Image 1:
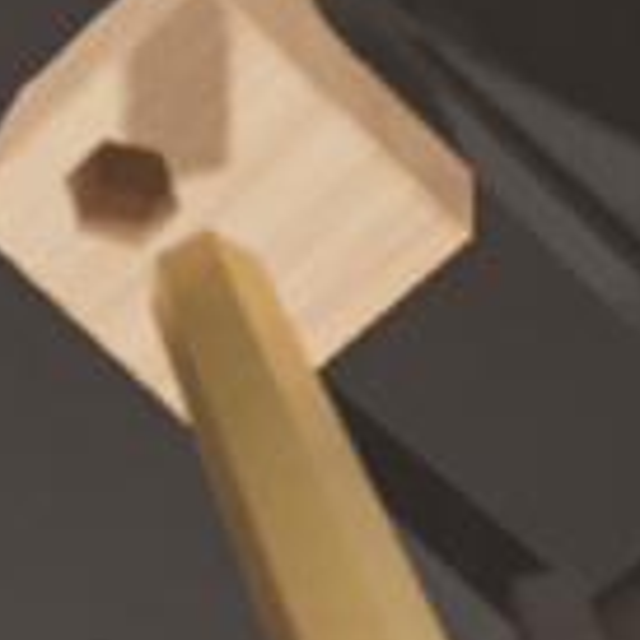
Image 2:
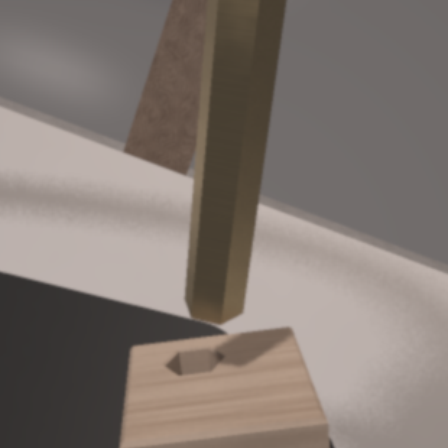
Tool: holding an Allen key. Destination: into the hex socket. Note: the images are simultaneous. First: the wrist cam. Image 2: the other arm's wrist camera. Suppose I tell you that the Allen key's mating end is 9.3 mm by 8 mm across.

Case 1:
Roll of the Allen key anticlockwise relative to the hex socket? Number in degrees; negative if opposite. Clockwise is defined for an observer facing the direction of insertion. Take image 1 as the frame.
-19.8
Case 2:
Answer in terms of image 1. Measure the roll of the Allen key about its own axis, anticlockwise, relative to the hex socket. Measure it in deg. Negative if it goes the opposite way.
-19.8
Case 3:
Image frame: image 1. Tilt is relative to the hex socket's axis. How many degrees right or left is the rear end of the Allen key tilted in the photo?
16.4° right.
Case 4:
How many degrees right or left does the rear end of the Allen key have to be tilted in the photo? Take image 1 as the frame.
16.4° left.
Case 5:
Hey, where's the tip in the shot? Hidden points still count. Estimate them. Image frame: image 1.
(202, 279)
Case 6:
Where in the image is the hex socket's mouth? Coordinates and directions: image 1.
(121, 194)
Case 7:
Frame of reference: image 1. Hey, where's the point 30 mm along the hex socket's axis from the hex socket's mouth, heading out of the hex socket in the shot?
(55, 351)
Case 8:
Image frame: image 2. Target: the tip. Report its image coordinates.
(213, 309)
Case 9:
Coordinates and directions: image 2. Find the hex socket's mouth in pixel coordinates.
(193, 360)
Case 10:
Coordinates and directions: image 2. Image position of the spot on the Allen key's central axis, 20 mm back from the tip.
(226, 190)
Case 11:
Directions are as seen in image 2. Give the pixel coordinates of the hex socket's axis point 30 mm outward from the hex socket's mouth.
(169, 185)
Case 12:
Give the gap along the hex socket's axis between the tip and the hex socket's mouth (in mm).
12 mm
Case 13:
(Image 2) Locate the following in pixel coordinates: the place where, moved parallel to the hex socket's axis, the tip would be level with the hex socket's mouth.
(221, 378)
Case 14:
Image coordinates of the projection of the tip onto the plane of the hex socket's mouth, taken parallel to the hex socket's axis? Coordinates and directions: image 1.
(220, 221)
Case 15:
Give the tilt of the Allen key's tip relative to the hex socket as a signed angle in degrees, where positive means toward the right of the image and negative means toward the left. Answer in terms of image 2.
-10.3°
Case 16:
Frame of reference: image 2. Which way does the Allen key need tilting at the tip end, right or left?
Right
